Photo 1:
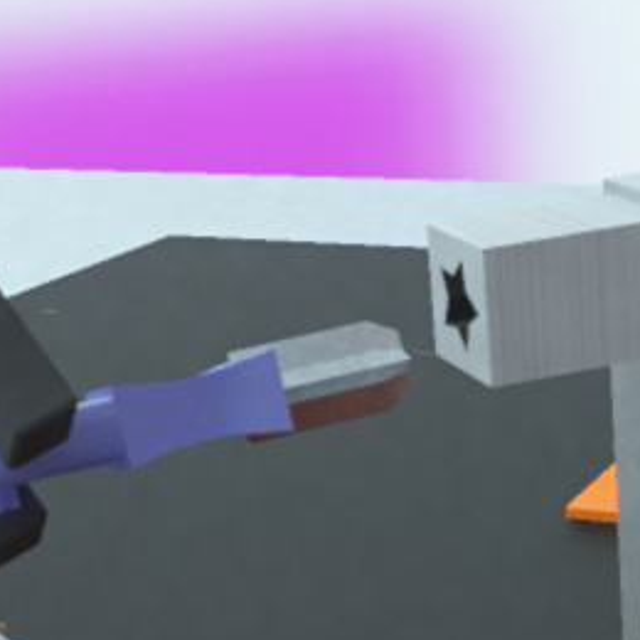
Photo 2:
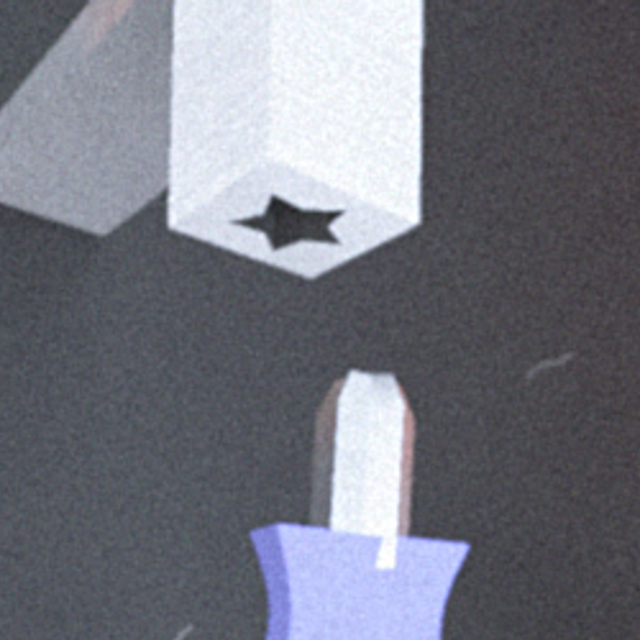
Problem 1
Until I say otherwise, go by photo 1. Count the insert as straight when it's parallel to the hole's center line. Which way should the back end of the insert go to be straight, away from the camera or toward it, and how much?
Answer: Toward the camera, 1.6 degrees.
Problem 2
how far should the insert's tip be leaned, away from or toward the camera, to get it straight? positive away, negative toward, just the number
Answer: +1.6°
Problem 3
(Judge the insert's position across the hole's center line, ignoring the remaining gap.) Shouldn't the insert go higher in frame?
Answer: Yes
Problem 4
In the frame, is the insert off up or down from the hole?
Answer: down
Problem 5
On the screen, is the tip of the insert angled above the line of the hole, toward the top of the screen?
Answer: Yes
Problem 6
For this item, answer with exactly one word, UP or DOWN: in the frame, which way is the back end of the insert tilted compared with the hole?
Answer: DOWN
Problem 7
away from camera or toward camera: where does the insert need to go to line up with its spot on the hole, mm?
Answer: away from camera, 10.3 mm
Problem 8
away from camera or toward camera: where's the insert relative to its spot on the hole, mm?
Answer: toward camera, 10.3 mm
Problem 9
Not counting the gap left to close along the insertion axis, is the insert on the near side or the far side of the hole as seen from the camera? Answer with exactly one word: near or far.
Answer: near
